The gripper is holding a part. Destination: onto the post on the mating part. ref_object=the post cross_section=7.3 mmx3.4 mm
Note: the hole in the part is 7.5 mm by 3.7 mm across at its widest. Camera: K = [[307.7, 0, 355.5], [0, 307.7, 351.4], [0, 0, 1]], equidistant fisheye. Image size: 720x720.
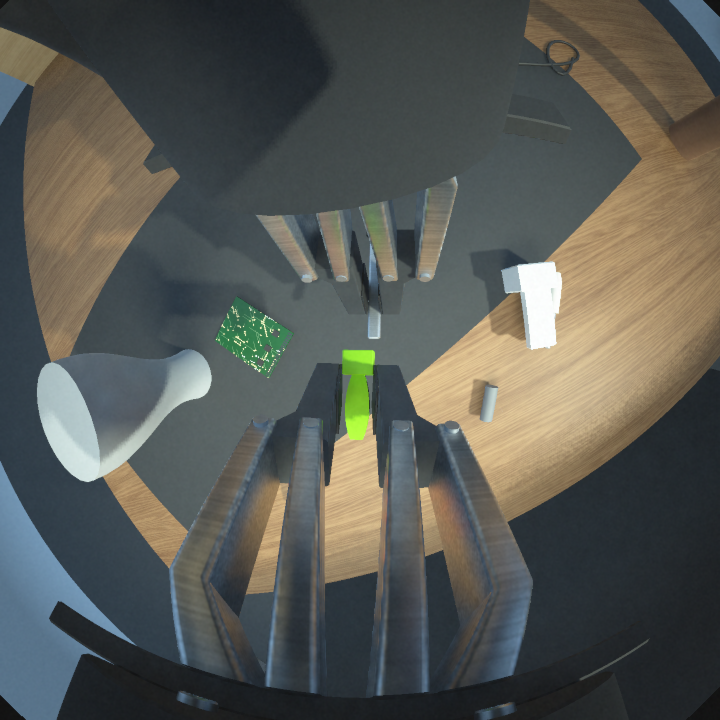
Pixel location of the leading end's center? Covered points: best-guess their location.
(359, 351)
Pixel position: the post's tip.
(373, 338)
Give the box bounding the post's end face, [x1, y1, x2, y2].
[368, 338, 378, 339]
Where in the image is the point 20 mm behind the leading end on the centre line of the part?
(357, 397)
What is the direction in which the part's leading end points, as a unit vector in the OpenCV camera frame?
[0.03, -0.99, 0.13]
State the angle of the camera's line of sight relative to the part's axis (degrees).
82.3
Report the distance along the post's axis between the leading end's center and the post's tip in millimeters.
12 mm
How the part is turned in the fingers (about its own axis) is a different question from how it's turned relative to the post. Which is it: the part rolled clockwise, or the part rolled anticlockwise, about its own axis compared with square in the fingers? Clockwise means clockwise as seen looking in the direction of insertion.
Anticlockwise
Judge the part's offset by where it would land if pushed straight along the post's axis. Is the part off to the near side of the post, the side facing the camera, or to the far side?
near
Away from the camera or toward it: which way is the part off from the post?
toward
